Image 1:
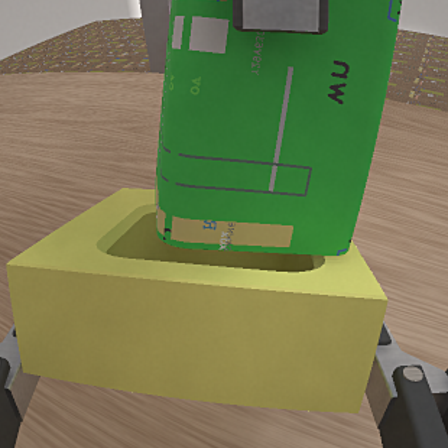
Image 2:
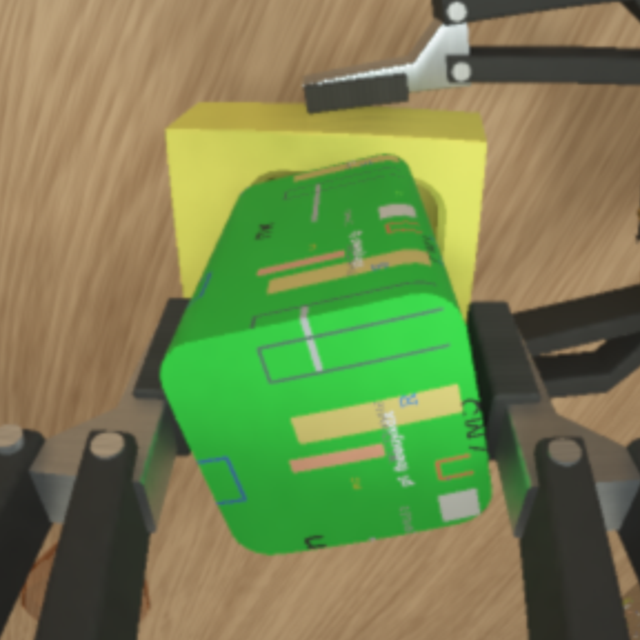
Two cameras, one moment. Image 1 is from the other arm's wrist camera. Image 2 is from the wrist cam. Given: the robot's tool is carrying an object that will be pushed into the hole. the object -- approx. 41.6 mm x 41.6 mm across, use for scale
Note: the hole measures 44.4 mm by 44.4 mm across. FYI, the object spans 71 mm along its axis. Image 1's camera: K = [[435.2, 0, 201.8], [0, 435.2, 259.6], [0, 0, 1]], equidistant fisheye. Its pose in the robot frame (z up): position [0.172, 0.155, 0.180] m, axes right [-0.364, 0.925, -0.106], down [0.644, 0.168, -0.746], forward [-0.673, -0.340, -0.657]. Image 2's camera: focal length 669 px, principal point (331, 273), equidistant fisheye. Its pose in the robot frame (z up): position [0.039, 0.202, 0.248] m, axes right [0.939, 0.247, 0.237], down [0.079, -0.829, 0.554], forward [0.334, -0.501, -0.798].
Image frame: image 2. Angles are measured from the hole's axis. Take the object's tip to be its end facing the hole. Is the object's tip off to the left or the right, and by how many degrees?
The left, 6°
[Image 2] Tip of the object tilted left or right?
Left
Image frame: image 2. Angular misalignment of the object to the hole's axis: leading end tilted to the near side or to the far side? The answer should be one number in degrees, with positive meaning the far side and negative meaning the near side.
6
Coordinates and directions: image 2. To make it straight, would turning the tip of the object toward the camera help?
Yes
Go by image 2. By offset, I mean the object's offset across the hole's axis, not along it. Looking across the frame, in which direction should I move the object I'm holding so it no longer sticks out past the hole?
To the right.
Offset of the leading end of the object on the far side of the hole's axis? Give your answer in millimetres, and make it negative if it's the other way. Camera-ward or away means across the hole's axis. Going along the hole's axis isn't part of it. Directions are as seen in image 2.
-5.9
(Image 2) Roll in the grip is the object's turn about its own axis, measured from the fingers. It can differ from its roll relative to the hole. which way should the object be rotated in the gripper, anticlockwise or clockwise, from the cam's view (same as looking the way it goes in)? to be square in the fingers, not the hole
clockwise
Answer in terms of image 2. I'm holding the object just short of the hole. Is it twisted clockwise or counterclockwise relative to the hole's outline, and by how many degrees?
Counterclockwise, 15 degrees.
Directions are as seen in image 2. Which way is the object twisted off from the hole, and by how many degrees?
Counterclockwise, 15°
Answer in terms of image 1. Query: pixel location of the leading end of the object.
(243, 211)
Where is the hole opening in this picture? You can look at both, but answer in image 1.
(216, 229)
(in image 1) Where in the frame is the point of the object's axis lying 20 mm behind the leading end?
(256, 129)
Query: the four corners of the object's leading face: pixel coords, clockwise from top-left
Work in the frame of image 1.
(154, 178), (298, 189), (357, 257), (157, 247)
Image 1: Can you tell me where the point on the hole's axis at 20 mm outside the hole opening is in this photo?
(220, 146)
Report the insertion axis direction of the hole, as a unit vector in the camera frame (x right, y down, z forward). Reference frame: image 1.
[-0.04, 0.94, 0.35]
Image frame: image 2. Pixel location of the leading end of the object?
(338, 251)
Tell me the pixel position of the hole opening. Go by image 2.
(343, 265)
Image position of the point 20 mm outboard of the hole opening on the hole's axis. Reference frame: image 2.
(331, 308)
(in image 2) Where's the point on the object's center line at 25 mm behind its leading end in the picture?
(337, 299)
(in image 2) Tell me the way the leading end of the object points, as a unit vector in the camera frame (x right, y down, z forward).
[0.01, -0.41, 0.91]
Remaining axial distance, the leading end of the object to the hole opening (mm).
4.7 mm
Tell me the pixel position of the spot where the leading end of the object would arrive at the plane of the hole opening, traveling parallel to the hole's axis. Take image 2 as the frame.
(341, 242)
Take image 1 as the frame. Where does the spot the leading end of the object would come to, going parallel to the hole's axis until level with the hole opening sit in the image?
(242, 230)
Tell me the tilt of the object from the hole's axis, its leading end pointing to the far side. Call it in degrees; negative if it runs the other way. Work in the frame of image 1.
8
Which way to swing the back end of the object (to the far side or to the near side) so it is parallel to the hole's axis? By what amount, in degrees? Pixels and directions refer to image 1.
8 deg to the far side
